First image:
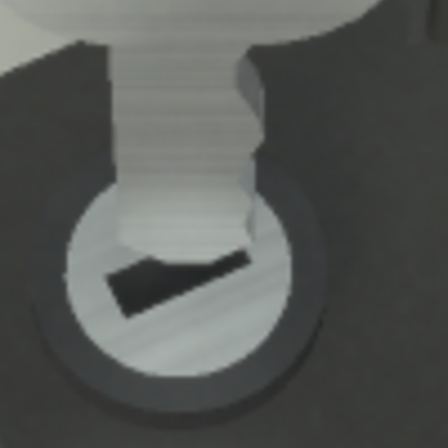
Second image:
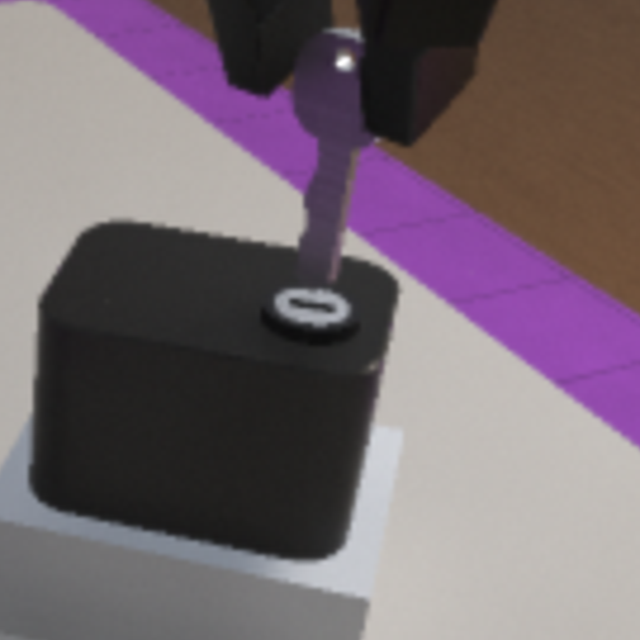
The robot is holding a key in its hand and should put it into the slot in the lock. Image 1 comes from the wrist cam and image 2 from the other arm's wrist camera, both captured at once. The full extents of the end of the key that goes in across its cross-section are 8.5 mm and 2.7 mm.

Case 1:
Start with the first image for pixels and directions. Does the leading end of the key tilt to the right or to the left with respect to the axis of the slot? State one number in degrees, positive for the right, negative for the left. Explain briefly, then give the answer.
Leading end at (188, 242)
30 mm back along its center line: (190, 16)
If it were straight, that would be at (193, 14)
The difference has a component of 3.2 px to the left
At about 19.15 px/mm, that's 3.2 / 19.15 = 0.2 mm
Its top leans asin(0.2 / 30) = 0° that way
So: 0

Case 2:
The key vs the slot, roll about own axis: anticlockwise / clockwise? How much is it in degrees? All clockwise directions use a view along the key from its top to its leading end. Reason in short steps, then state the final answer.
Across its leading end, its midline runs from (168, 242) to (208, 242)
Matched to the slot, that would run from (169, 250) to (206, 234)
So it's rolled about 25° clockwise
So: clockwise, 25°

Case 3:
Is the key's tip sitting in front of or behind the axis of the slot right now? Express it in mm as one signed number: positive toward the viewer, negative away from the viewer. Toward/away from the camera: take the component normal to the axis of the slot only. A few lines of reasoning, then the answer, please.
The first image: leading end at (188, 242), slot at (178, 270)
The second image: leading end at (311, 288), slot at (312, 305)
Let g be the gap along the axis, d the offset away from the first image's camera, and s the offset to the right in the first image
s ≈ 0.6 mm
In the first image it looks 1.7 mm out along the axis: 0.38 g + 0.93 d = 1.7
In the second image it looks 3.4 mm out along the axis: 0.88 g - 0.41 d + 0.23 s = 3.4
Solving: g = 3.8 mm, d = 0.3 mm
So: -0.3

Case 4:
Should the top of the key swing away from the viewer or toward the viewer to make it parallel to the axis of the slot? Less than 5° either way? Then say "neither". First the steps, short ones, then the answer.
Leading end at (188, 242)
30 mm back along its center line: (190, 16)
If it were straight, that would be at (193, 14)
The difference has a component of 1.6 px toward the viewer
At about 17.72 px/mm, that's 1.6 / 17.72 = 0.1 mm
Its top leans asin(0.1 / 30) = 0° that way
So: neither

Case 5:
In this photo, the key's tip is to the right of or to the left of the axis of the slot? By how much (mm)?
right, 0.6 mm
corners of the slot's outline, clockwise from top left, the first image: (103, 276), (231, 220), (253, 263), (124, 320)
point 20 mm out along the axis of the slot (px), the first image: (180, 134)
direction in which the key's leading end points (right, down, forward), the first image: [0.04, 0.19, 0.98]
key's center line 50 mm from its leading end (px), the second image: (355, 35)
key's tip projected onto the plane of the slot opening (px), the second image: (308, 305)
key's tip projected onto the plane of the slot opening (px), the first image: (187, 265)
